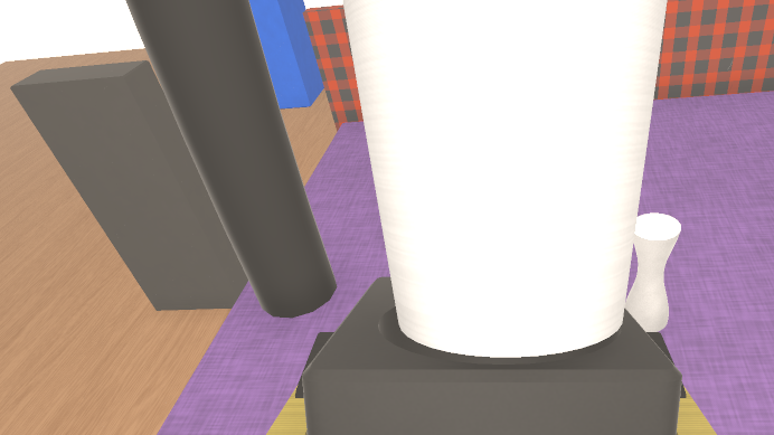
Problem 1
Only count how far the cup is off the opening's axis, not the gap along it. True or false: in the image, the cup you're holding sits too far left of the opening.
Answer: False
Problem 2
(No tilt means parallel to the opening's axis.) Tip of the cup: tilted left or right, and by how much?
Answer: Right by 2°
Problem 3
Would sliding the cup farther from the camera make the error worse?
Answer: No
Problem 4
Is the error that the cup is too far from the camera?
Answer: No
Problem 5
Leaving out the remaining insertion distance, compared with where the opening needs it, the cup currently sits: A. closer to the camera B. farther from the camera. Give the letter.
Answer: A
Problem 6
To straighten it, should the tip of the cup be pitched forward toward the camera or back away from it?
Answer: The tip should be pitched forward toward the camera.
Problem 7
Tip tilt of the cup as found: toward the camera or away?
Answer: As found, the tip is tilted 2° away from the camera.
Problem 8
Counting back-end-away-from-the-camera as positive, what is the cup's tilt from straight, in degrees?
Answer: -2 degrees
